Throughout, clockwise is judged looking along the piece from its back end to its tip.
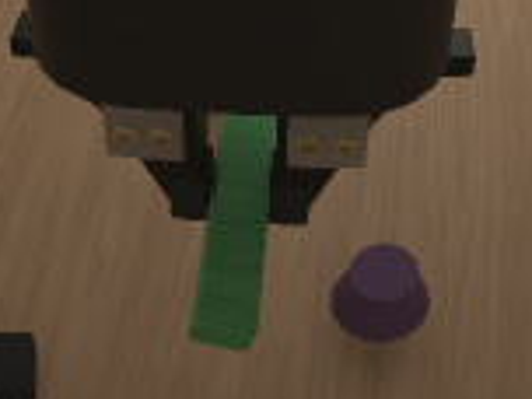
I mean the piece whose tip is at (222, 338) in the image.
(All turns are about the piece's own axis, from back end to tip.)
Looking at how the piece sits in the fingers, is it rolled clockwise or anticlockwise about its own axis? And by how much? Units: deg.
17° anticlockwise

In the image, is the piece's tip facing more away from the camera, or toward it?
Toward
